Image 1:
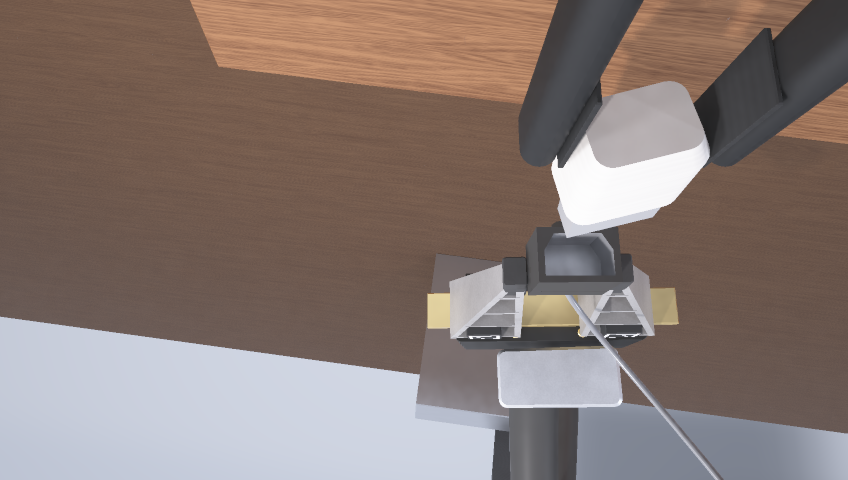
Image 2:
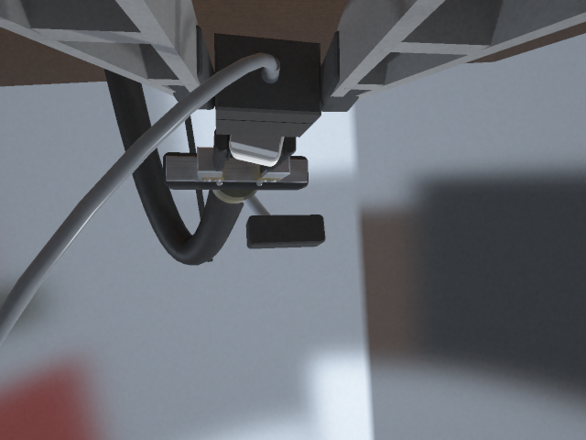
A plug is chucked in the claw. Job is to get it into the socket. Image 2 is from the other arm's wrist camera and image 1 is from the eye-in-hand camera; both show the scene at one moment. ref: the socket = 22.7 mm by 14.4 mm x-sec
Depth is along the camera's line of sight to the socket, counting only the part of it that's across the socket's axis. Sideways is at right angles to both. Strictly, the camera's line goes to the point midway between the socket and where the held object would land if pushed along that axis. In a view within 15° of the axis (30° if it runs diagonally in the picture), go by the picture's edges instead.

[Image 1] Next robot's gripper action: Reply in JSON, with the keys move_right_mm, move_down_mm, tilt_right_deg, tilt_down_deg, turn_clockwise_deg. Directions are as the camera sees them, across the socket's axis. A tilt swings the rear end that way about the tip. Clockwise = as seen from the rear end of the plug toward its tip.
{"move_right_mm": 4.6, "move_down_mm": 2.6, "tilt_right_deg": 5, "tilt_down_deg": 2, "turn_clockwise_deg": 13}
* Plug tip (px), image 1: [601, 203]
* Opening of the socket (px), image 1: [579, 254]
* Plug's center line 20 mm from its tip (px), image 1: [617, 171]
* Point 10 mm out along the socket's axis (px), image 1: [586, 246]
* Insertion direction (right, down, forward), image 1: [0.02, 0.25, 0.97]
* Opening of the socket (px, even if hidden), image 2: [258, 106]
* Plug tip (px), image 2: [257, 132]
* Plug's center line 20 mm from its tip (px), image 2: [256, 140]
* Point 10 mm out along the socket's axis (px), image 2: [255, 115]
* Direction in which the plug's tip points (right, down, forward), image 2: [0.12, 0.04, -0.99]
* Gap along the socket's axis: 44 mm
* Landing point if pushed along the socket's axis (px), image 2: [272, 99]
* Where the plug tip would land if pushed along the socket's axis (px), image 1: [564, 246]
